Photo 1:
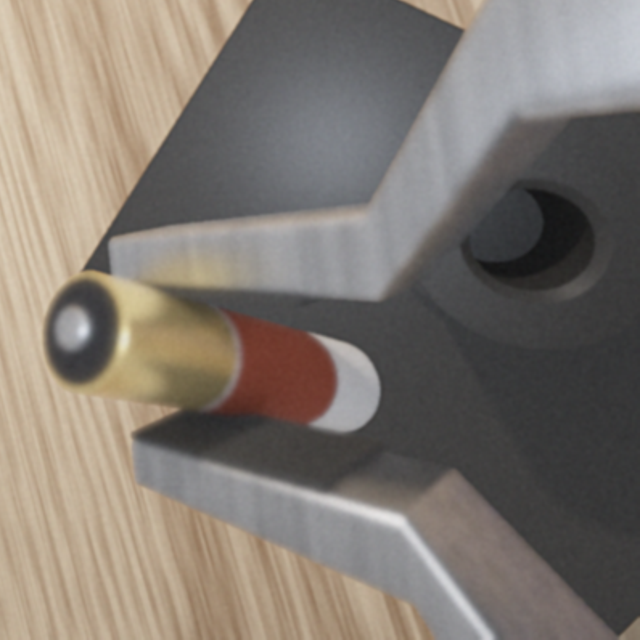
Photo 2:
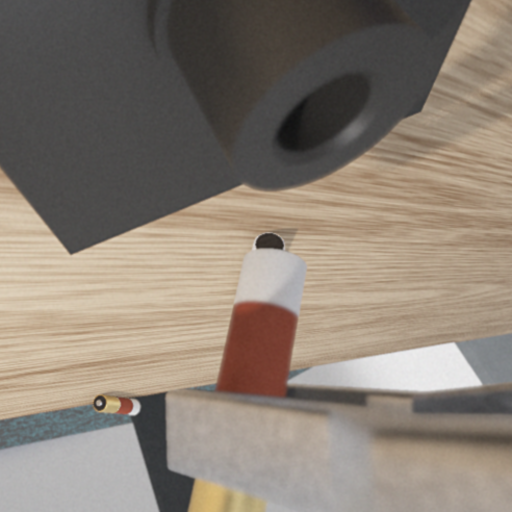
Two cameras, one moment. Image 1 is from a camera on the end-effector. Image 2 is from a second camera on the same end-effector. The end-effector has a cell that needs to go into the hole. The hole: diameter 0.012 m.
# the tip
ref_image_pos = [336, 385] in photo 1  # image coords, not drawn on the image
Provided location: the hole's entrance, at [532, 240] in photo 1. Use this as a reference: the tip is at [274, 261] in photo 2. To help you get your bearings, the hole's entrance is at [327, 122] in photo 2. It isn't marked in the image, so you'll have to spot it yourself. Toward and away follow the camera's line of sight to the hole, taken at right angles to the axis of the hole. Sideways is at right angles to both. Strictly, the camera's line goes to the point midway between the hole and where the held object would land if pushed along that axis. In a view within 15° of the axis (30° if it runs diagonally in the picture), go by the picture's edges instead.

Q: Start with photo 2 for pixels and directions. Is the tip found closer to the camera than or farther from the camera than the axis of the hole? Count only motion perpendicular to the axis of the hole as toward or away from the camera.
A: Farther

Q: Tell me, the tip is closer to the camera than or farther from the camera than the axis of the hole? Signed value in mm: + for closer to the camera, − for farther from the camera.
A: -22.7

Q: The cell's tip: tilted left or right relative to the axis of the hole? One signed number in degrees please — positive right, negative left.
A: 31

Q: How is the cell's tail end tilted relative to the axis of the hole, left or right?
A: Left
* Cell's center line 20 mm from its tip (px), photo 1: [240, 364]
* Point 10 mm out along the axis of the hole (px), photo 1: [557, 252]
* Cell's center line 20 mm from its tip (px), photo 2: [253, 372]
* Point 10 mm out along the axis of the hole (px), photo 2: [369, 182]
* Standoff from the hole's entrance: 3.8 mm
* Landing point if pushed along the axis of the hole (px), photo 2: [265, 243]
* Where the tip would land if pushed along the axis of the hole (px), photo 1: [336, 376]

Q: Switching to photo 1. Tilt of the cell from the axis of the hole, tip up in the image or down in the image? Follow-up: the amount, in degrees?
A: 17 degrees down

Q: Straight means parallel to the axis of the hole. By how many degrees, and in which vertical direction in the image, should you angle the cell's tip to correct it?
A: 17° up
